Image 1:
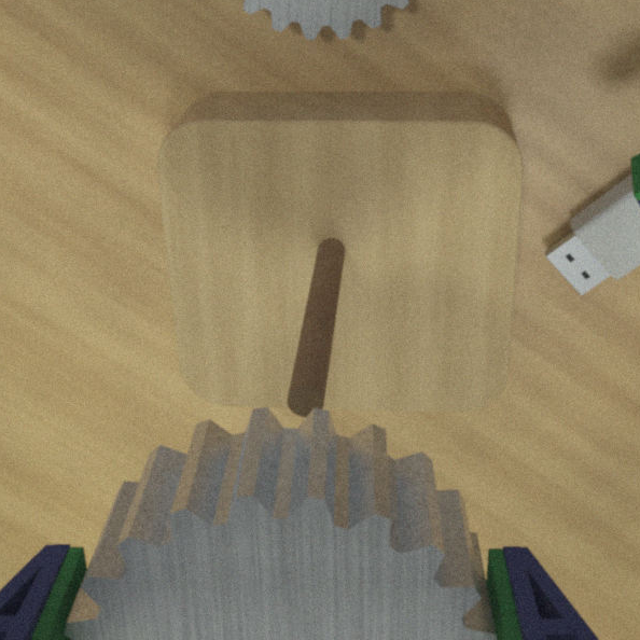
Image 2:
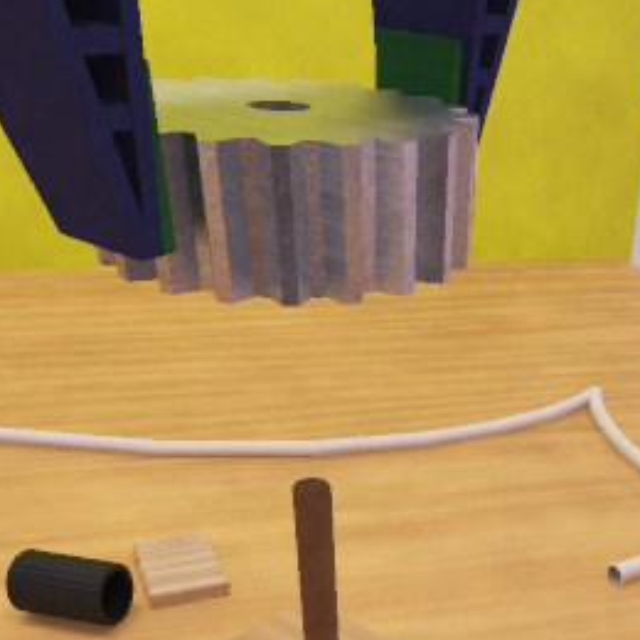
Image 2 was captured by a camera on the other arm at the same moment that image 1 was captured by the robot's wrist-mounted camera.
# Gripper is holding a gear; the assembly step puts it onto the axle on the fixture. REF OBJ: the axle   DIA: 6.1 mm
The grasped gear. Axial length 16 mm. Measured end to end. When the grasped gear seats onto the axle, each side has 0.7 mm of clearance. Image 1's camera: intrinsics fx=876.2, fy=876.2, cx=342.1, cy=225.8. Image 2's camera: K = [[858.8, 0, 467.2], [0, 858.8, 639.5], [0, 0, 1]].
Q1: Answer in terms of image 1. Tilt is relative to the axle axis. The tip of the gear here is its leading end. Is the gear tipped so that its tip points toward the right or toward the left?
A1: Its tip points toward the left.
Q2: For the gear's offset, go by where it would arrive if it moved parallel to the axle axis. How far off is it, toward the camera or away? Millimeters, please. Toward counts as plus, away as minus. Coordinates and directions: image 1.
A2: +0.9 mm
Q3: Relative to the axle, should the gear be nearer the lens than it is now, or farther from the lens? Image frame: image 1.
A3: Farther
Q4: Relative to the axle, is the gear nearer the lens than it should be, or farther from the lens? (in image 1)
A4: Nearer
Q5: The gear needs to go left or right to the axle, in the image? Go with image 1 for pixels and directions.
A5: Left
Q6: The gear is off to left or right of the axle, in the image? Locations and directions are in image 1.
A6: Right
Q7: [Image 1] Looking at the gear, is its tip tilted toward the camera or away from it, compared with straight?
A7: away
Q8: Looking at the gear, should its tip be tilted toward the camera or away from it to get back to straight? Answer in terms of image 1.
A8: toward
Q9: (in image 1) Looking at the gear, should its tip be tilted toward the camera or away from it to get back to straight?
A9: toward
